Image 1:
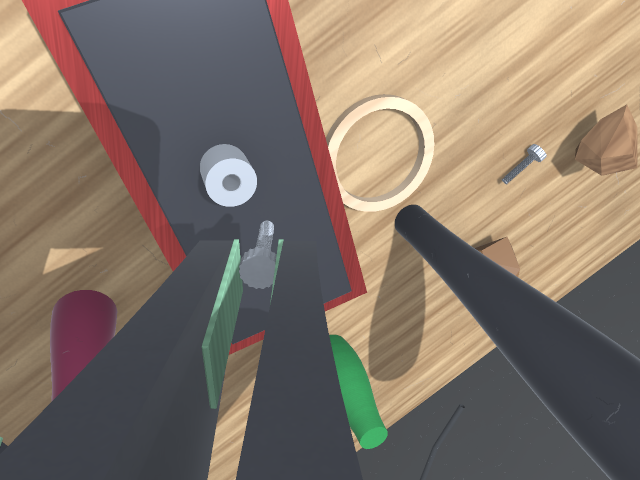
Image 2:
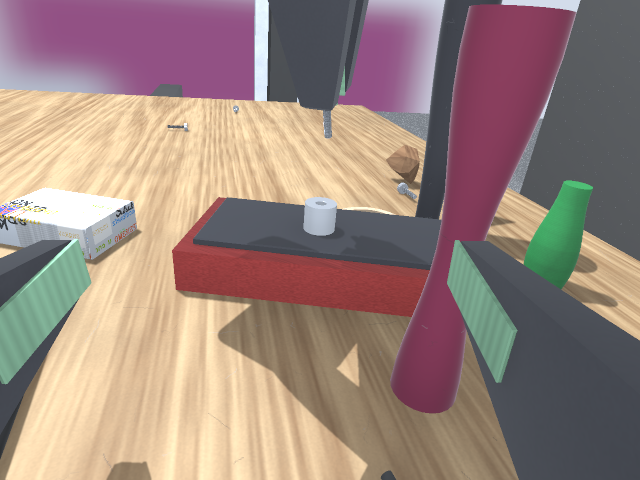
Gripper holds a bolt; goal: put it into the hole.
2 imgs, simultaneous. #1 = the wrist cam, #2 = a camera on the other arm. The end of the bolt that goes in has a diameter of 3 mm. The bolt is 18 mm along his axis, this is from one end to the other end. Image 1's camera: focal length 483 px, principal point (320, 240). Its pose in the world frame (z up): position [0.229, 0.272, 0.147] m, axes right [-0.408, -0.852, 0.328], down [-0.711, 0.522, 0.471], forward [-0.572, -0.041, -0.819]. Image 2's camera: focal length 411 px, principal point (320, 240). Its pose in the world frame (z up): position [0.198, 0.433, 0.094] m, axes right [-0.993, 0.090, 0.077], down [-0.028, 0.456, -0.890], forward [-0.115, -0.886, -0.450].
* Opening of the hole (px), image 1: (231, 183)
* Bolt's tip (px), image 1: (267, 226)
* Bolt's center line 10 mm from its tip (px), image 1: (262, 250)
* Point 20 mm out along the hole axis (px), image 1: (248, 217)
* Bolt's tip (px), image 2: (328, 136)
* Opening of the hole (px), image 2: (321, 202)
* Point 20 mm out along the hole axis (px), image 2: (325, 154)
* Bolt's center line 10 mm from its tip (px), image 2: (326, 112)
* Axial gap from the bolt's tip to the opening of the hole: 26.2 mm
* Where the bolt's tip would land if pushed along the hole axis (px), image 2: (322, 200)
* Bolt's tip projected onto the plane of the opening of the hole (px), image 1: (242, 180)

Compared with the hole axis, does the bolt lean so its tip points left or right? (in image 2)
Right

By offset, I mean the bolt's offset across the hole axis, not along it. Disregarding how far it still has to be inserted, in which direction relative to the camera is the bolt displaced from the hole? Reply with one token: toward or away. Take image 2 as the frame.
away

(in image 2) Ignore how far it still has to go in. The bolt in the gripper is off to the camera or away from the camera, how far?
Away from the camera, 2.8 mm.

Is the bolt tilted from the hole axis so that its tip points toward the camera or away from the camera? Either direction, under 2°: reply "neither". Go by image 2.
Away

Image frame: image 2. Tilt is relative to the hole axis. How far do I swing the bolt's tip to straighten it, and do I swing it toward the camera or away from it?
17.2°, toward the camera

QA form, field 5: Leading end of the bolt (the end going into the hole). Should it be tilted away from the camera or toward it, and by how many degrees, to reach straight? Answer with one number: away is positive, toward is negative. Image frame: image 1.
-7.8°
